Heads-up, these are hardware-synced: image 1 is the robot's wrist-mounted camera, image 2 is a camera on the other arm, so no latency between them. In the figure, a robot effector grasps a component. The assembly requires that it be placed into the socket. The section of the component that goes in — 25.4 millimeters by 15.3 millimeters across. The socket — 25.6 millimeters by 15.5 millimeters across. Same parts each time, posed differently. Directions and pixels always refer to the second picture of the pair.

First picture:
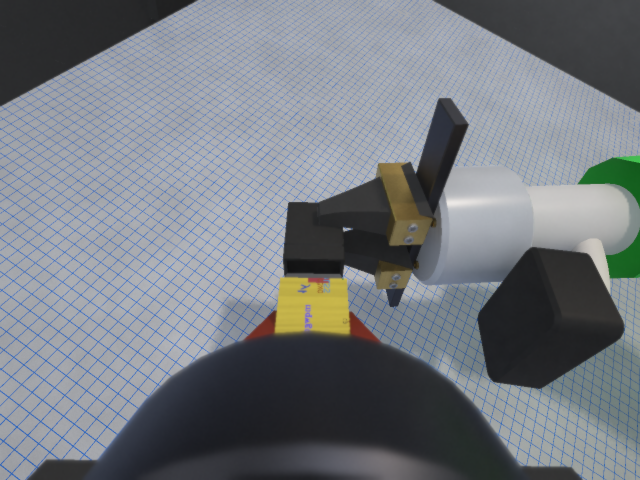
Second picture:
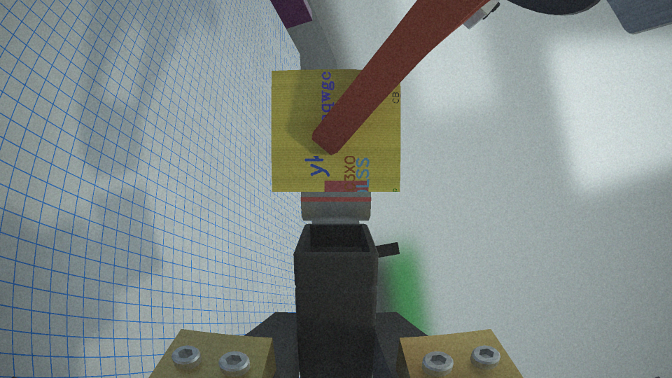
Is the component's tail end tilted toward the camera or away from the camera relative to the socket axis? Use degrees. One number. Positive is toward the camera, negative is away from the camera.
0
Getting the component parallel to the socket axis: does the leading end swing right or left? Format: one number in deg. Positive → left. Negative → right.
0
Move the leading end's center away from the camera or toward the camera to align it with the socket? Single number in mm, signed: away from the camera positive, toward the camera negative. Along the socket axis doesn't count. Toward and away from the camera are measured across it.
0.0
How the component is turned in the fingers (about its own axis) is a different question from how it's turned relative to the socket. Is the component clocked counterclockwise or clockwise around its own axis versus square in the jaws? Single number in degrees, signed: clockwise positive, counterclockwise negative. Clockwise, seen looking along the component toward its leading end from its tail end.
0
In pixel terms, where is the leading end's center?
(335, 210)
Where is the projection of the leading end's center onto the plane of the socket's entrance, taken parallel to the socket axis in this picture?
(335, 236)

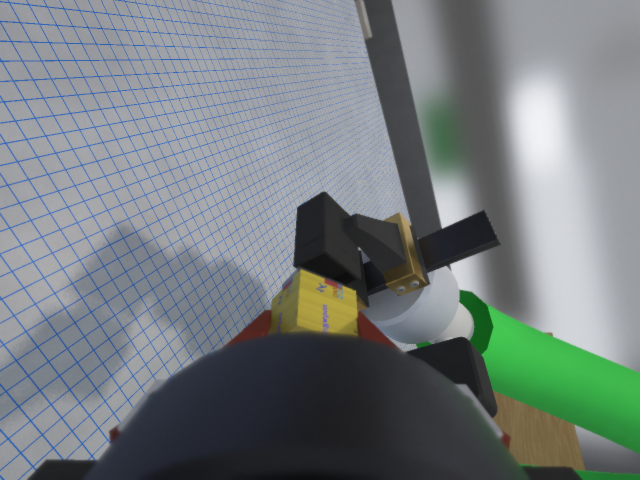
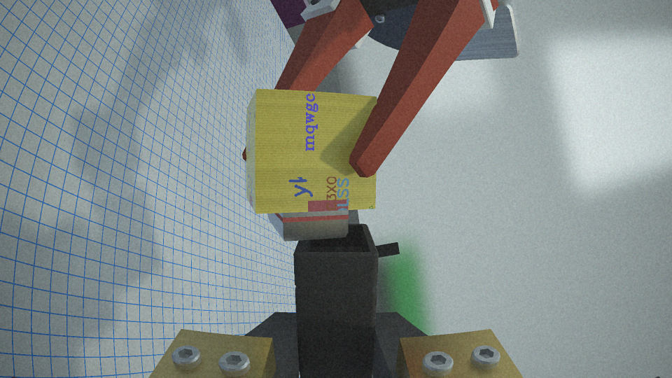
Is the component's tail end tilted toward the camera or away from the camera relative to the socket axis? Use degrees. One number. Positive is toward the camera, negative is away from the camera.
-2
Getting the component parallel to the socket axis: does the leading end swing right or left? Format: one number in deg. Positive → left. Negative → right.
-1
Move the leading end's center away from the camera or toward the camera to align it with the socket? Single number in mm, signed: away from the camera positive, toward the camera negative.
-0.6
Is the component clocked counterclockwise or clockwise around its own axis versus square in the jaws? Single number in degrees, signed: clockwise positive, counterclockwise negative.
31
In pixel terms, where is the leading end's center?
(303, 228)
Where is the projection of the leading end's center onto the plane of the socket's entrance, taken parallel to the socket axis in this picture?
(303, 236)
